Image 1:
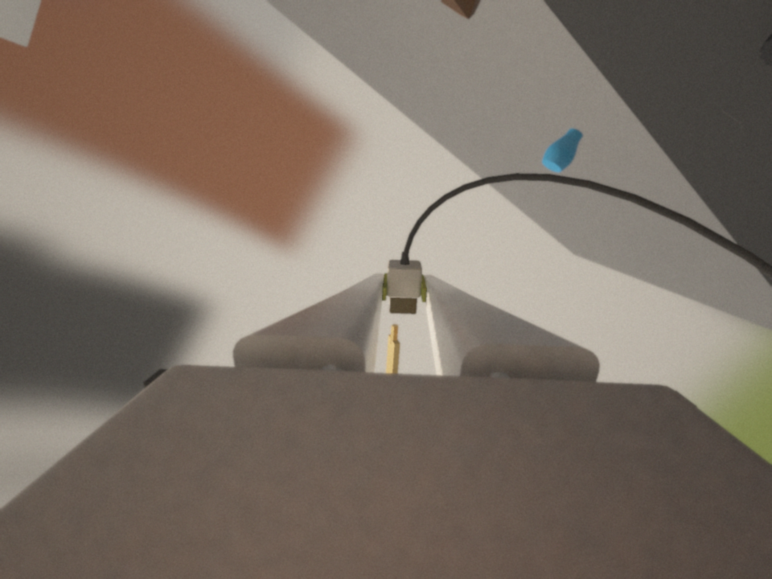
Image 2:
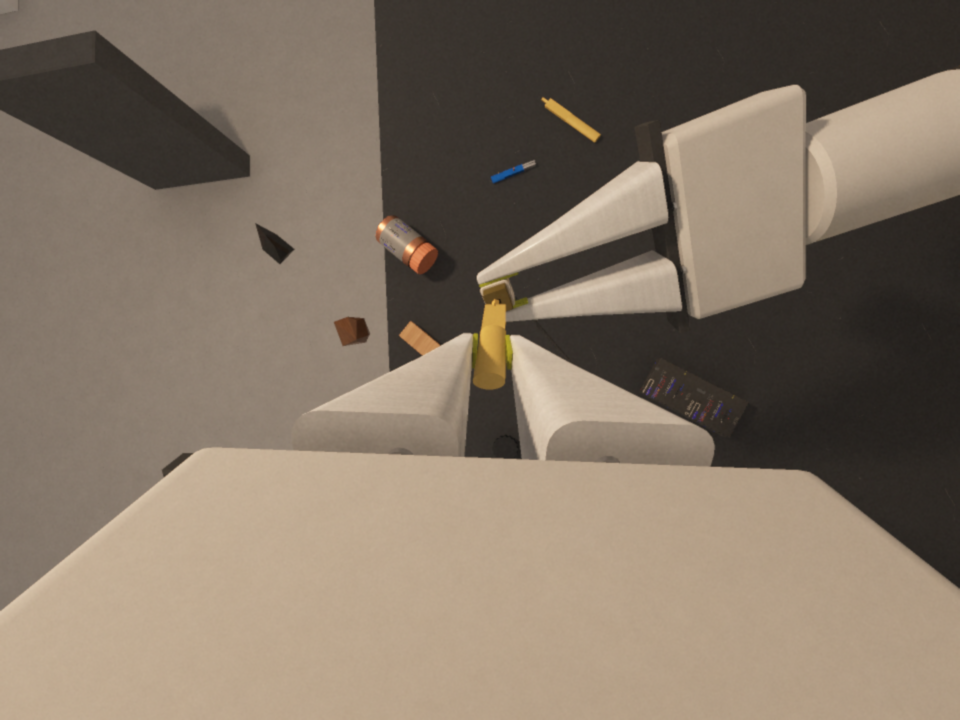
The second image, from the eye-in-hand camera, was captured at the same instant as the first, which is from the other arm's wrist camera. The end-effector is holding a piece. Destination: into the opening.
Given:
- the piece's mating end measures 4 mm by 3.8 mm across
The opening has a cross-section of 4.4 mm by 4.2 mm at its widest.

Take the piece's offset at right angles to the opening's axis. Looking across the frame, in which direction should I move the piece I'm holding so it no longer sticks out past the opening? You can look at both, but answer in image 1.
To the right.

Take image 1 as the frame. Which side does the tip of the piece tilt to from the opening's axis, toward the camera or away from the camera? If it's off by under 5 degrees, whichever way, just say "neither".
neither

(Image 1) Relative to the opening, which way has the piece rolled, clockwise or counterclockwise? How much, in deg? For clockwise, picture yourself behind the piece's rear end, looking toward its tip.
Unclear from this view: somewhere between 40.0 degrees clockwise and 7.0 degrees clockwise. I'd look again from closer, or from another side.

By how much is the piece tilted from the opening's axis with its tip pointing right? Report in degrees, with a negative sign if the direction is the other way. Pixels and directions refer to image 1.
1.8

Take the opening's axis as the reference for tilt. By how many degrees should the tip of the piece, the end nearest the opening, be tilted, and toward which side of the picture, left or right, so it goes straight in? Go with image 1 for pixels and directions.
1.8° to the left
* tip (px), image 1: [395, 325]
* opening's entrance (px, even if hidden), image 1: [402, 308]
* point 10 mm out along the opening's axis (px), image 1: [401, 325]
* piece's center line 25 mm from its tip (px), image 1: [392, 364]
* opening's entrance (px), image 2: [498, 302]
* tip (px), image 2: [495, 302]
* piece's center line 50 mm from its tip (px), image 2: [492, 339]
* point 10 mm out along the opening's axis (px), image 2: [498, 308]
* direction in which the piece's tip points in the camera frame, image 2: [0.06, -0.45, 0.89]
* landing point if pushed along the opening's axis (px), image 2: [495, 296]
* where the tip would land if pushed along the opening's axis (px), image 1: [395, 308]

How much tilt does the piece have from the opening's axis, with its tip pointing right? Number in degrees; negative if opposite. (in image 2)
1.6

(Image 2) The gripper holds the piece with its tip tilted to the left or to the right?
The tip is tilted to the right.

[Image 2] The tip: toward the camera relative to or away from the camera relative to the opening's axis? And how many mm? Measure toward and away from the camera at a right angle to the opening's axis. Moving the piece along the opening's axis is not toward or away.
toward, 3.5 mm

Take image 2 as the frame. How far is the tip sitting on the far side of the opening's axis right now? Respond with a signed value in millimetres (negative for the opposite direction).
-3.5
